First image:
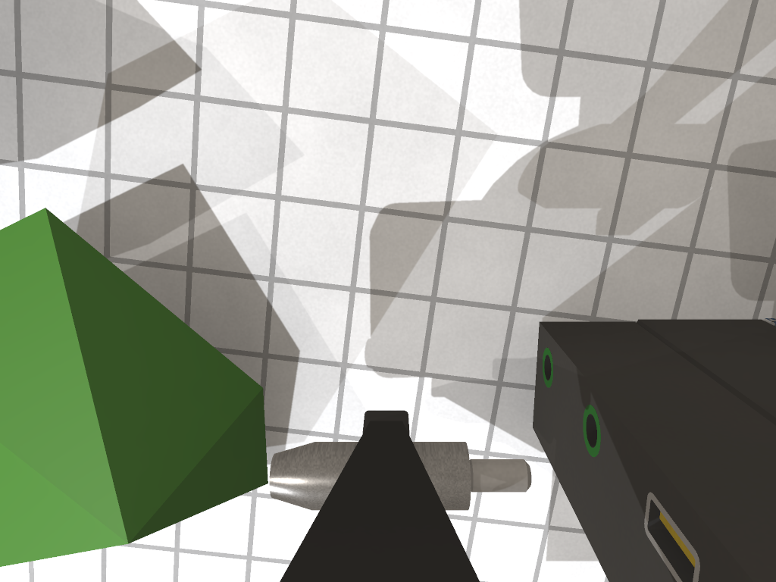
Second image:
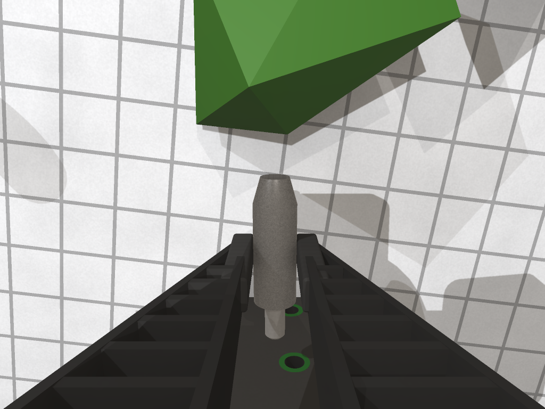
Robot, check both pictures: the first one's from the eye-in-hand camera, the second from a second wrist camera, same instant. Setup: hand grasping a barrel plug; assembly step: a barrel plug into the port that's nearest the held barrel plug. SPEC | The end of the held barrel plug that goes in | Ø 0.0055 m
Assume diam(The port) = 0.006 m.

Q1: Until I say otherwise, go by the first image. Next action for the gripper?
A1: Shift the barrel plug 7.7 mm toward the top of the picture and 1.7 mm to the far side. Then guide it straight in.
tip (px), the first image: [528, 475]
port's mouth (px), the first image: [591, 430]
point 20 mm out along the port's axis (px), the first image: [482, 430]
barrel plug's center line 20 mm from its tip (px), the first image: [415, 475]
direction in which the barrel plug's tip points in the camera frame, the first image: [1.00, 0.00, 0.00]
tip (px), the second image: [274, 335]
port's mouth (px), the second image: [294, 362]
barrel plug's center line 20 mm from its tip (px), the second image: [274, 268]
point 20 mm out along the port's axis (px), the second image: [295, 301]
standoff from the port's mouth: 12.3 mm
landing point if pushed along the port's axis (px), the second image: [274, 373]
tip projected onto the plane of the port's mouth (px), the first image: [599, 475]
